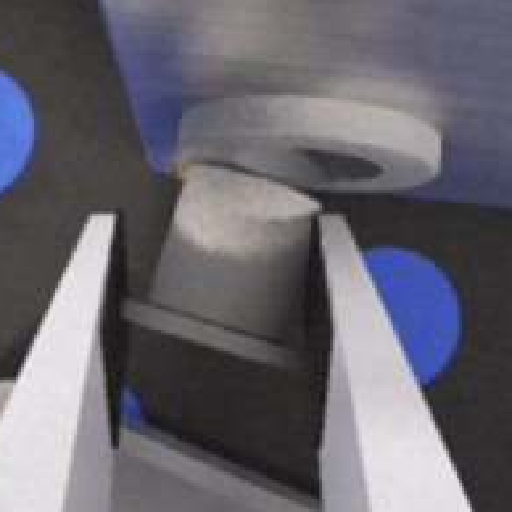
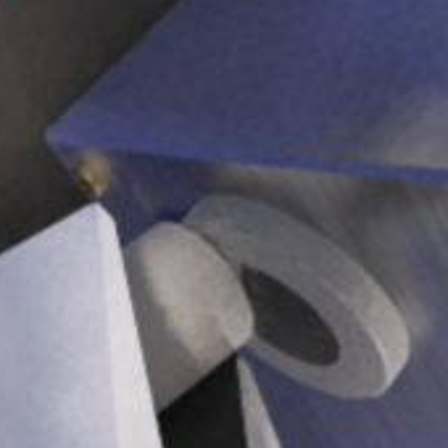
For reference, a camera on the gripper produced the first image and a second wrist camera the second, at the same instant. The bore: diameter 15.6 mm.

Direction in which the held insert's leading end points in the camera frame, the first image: [0.30, -0.95, 0.09]
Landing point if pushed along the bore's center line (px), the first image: (257, 173)
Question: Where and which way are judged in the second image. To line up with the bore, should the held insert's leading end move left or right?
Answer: Right
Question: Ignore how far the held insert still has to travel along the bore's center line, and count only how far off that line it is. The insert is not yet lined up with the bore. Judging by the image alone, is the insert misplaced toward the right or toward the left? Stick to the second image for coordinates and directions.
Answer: Toward the left
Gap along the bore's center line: 1.7 mm
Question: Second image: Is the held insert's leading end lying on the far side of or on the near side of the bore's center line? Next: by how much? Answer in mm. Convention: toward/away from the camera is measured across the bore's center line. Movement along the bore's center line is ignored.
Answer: 2.1 mm to the far side
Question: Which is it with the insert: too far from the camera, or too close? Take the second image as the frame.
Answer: Too far from the camera, 2.1 mm.
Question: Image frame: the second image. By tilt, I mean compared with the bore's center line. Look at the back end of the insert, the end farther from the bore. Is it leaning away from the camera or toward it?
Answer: Toward it
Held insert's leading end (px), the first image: (255, 188)
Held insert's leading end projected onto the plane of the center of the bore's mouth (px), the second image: (209, 272)
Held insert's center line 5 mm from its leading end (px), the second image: (163, 311)
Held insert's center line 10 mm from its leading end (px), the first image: (228, 276)
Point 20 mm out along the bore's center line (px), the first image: (290, 360)
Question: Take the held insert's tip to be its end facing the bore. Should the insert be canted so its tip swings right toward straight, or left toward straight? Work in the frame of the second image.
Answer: Left
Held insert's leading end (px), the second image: (199, 284)
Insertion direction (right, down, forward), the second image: [0.64, -0.61, 0.47]
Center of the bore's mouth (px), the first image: (308, 165)
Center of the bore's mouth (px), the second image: (275, 315)
